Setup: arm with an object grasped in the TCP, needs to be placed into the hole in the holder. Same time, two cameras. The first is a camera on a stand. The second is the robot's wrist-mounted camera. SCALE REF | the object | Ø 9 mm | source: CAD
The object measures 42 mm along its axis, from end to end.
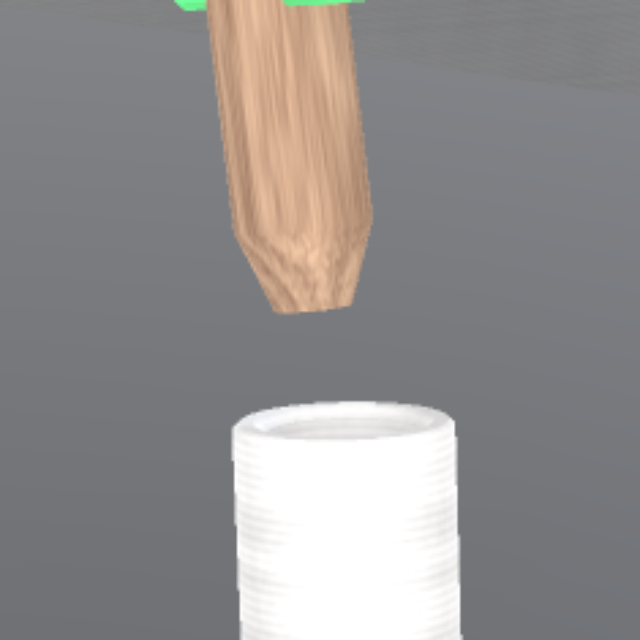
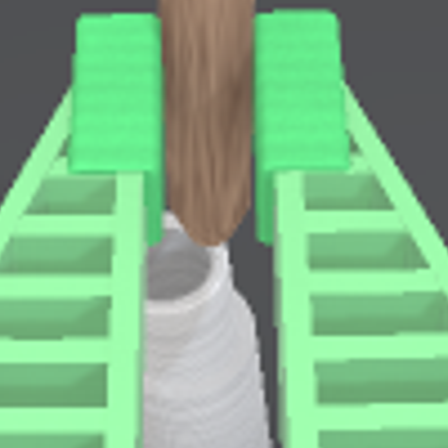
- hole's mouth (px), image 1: x=344, y=420
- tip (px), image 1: x=313, y=307
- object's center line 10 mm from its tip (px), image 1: x=295, y=154
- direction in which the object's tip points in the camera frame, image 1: [0.09, 0.97, 0.21]
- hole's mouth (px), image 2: x=166, y=260
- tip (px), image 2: x=209, y=228
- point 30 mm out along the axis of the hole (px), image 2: x=131, y=91
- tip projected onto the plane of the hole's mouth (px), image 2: x=215, y=261
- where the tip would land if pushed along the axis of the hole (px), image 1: x=317, y=406

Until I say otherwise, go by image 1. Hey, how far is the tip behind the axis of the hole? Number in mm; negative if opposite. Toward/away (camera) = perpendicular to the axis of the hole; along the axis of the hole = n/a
5

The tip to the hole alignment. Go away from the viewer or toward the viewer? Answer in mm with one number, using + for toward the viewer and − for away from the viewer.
5

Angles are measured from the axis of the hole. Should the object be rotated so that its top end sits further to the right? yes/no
yes

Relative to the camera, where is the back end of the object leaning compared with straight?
Away from the camera

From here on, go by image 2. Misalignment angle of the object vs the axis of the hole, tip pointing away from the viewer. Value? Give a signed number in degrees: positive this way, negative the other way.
-2

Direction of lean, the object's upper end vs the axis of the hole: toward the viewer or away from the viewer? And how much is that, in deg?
2 degrees away
